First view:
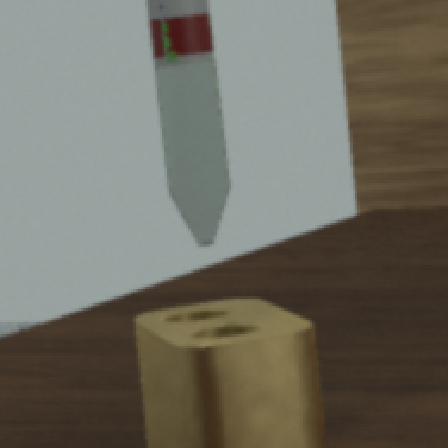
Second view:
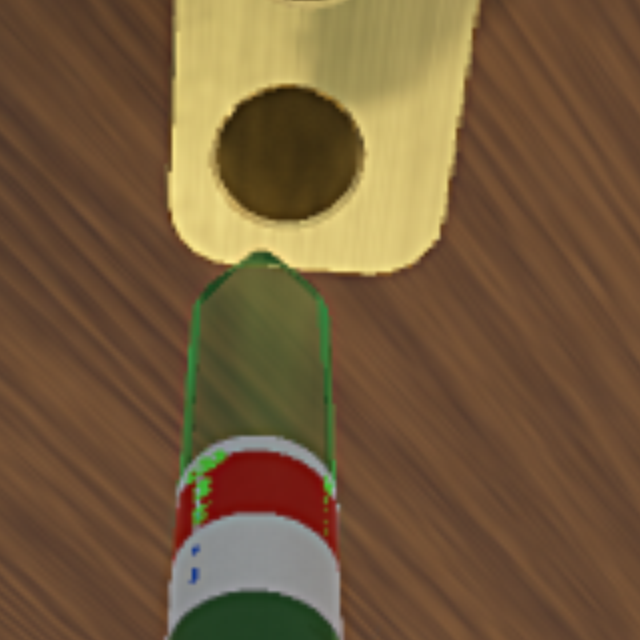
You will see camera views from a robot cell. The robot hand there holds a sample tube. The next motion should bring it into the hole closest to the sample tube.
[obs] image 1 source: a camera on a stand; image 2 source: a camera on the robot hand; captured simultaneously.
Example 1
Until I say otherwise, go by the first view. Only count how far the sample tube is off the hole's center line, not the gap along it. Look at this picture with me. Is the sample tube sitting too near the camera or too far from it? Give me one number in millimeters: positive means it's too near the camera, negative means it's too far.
+3 mm

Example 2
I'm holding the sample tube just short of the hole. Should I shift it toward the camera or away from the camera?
I should shift it away from the camera.

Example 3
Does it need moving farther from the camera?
Yes.

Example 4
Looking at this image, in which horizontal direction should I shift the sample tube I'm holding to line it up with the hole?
To the right.

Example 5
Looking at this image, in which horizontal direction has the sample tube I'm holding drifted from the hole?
To the left.
